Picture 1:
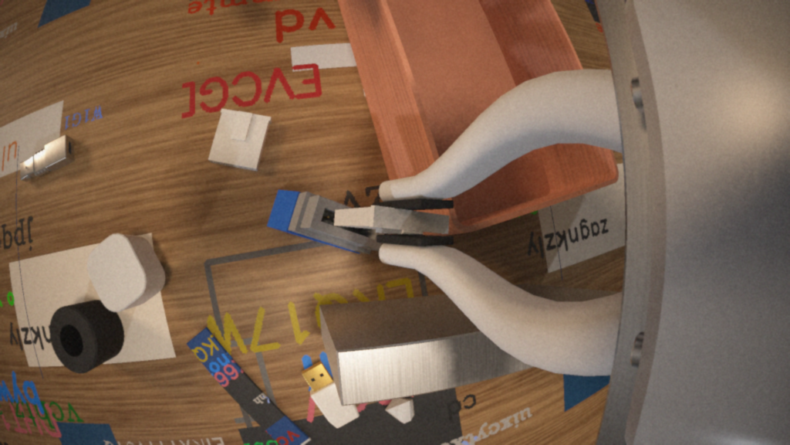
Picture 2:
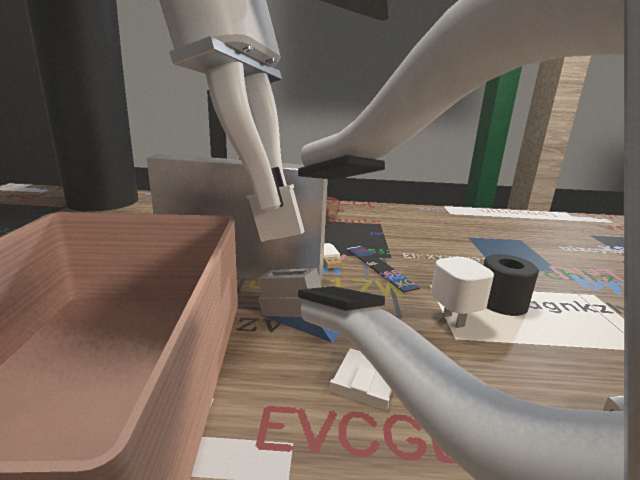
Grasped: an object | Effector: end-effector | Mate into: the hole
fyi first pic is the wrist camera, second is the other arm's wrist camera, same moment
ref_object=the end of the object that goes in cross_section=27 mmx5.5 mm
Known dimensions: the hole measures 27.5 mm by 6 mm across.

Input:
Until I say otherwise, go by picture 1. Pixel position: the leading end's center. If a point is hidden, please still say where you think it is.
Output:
(367, 221)

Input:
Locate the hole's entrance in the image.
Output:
(350, 224)

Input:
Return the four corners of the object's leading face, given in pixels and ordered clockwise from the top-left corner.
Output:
(335, 209), (397, 217), (396, 231), (333, 225)

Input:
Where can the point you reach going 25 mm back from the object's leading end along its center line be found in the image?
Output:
(406, 220)

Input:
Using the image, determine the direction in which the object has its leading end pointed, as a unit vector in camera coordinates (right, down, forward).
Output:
[-0.56, 0.00, 0.83]

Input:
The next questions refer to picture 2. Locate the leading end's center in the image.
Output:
(282, 236)

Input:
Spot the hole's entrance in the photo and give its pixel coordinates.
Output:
(286, 273)

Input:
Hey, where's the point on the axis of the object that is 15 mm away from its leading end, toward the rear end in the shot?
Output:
(276, 213)

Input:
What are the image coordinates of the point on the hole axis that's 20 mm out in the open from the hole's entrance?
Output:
(278, 242)

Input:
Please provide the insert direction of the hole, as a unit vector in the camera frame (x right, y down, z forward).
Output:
[0.23, 0.95, 0.20]

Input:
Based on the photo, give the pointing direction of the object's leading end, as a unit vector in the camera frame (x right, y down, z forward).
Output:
[0.25, 0.95, 0.20]

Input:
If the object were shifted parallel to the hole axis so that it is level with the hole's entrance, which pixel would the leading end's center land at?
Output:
(292, 273)

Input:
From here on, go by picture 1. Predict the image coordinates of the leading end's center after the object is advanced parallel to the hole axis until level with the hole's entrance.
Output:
(342, 221)

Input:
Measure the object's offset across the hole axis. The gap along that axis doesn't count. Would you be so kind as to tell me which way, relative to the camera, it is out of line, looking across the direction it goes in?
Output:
Toward the camera

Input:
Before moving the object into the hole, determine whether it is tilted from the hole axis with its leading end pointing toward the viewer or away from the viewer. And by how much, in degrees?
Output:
Toward, 1 degree

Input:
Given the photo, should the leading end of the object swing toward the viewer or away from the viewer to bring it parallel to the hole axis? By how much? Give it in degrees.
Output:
Away, 1 degree

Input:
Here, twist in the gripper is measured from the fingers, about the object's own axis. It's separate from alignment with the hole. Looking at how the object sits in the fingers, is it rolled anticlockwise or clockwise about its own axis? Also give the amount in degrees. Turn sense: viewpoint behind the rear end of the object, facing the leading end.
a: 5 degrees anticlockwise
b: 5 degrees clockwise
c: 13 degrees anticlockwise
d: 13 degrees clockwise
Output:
b

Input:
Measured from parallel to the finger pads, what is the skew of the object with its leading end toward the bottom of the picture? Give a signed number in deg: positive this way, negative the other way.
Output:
0

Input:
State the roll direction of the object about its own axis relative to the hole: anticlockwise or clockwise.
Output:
Anticlockwise

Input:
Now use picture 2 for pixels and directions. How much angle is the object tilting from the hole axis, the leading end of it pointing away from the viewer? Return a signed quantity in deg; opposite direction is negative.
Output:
0
